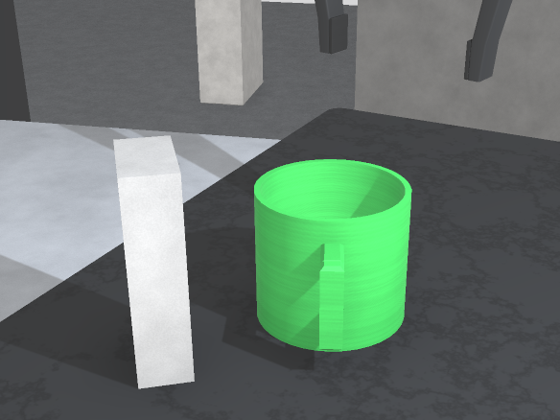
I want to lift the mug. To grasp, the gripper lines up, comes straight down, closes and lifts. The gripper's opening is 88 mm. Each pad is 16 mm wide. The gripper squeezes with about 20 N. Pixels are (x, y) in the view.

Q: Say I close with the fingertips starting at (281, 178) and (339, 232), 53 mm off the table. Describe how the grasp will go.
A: It's held firmly, and lifts cleanly.
